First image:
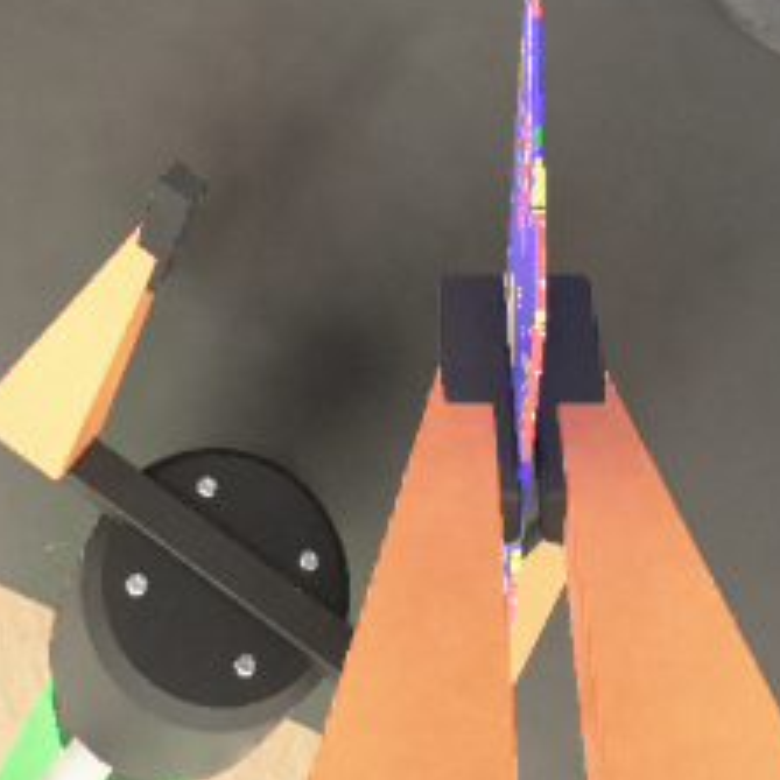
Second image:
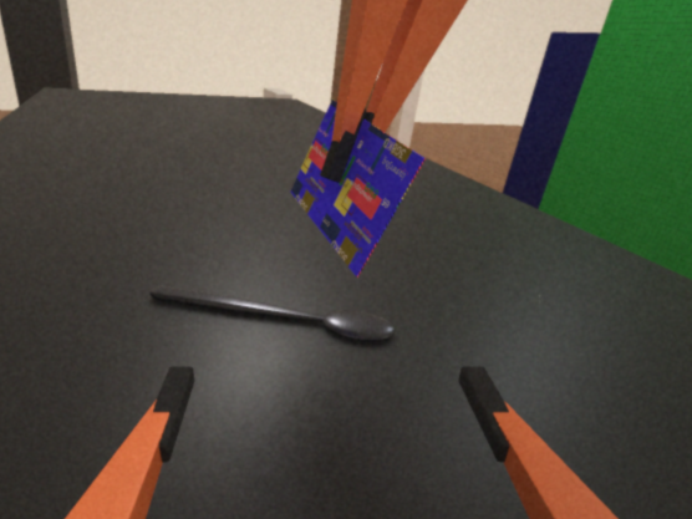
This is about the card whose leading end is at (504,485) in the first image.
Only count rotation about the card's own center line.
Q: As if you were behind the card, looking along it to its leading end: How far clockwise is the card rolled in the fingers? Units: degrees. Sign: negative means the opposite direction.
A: 2.8
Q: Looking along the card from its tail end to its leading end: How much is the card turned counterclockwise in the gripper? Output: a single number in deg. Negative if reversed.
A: -2.8
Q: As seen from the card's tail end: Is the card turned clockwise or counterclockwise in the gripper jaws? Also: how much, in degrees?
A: Clockwise, 2.8°
